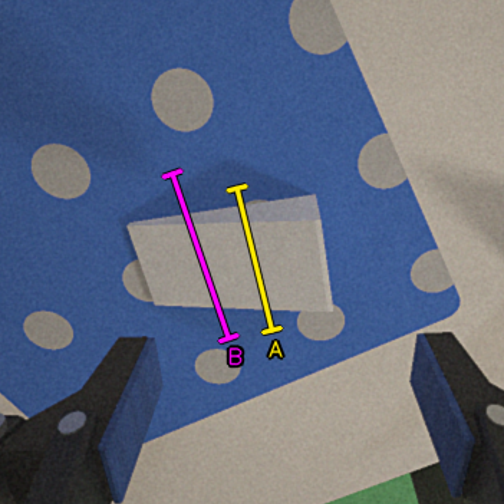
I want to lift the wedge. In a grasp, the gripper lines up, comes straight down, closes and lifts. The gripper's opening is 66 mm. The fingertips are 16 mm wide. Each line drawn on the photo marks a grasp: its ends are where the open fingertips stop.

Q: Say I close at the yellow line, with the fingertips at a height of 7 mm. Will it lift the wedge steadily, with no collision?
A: Yes
